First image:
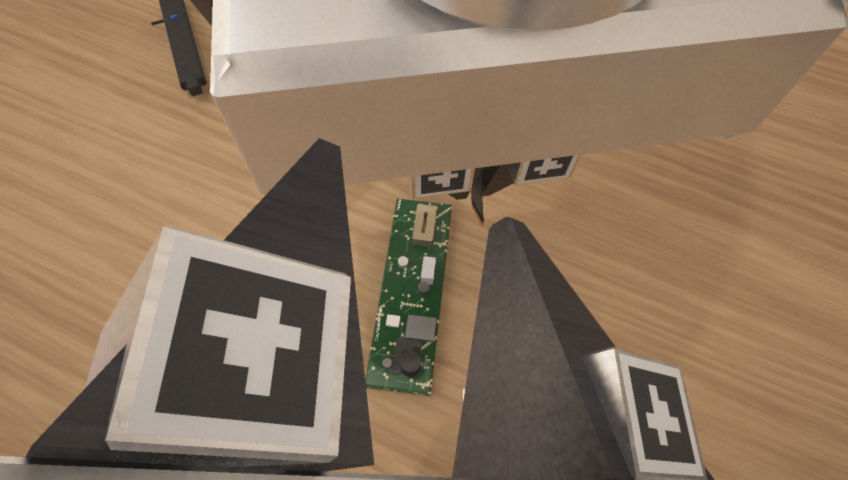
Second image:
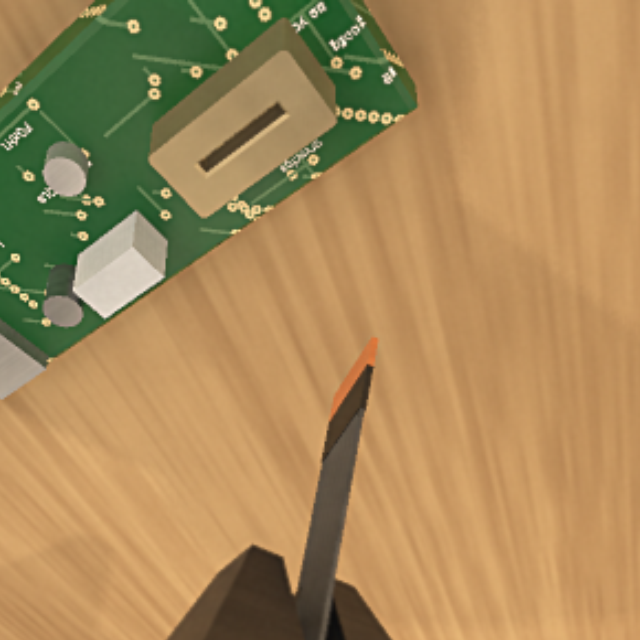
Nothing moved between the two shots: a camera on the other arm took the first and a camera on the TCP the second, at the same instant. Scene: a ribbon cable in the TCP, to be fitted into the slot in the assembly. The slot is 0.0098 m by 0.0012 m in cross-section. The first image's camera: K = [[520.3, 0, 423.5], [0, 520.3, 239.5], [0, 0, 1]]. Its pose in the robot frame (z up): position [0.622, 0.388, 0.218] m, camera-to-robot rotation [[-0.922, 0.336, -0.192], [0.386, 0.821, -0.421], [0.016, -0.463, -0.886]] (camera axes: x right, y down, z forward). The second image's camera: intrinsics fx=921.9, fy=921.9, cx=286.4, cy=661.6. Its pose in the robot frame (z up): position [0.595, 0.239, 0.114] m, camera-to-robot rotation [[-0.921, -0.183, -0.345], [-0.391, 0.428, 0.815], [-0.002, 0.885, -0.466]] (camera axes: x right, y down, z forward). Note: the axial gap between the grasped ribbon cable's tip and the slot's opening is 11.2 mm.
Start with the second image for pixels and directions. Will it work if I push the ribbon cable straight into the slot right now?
Not yet. Swing the ribbon cable's back end 10° to the right and 2° further from the camera, pivoting on its tip. Turn it 31° clockwise, as seen from its back end. Shift the ribbon cable 11 mm to the left and 18 mm nearer to the camera. Then push it straight in.

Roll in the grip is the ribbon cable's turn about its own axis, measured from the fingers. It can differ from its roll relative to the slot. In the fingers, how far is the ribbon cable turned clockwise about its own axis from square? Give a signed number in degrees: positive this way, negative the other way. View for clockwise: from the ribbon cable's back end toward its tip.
-15
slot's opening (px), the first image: (424, 222)
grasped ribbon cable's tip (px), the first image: (478, 217)
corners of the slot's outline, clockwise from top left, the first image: (424, 211), (427, 212), (424, 232), (421, 232)
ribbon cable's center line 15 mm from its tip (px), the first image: (476, 200)
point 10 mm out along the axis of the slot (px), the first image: (425, 209)
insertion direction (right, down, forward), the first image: [-0.02, 0.46, 0.89]
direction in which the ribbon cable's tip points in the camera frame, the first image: [0.12, 0.37, 0.92]
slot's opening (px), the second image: (240, 140)
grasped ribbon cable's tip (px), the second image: (355, 368)
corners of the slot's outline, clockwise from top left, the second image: (197, 165), (277, 104), (285, 114), (206, 174)
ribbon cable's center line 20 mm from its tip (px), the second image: (327, 515)
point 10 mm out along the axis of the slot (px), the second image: (238, 210)
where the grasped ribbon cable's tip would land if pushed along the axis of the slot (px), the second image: (352, 294)
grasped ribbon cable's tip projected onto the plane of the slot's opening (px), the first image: (475, 231)
